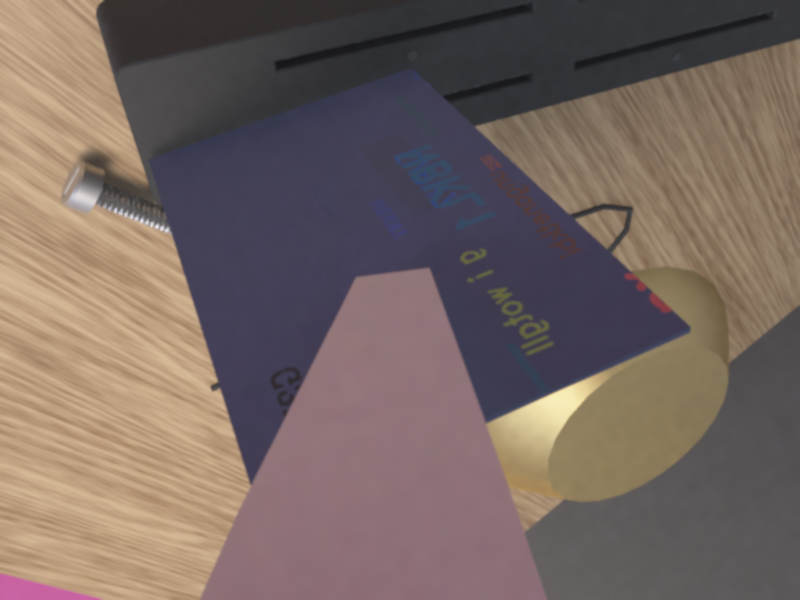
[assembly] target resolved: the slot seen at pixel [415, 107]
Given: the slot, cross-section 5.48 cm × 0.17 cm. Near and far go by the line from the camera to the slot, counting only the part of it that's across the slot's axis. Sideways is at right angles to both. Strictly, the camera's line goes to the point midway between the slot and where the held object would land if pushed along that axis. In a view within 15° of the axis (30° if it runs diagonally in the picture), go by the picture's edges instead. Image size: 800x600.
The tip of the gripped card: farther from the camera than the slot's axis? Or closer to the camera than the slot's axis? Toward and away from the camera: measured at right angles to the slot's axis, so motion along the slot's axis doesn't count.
closer
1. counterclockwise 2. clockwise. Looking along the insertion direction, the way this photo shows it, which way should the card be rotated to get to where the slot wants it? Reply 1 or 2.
2
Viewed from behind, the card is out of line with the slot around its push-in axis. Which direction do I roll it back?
Clockwise
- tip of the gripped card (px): (284, 113)
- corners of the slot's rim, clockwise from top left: (292, 134), (528, 74), (528, 81), (293, 142)
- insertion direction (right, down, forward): [-0.38, -0.58, 0.73]
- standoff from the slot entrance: 1.7 mm
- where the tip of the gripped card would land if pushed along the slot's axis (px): (282, 110)
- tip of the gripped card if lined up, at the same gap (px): (418, 110)
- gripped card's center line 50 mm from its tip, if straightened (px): (375, 251)
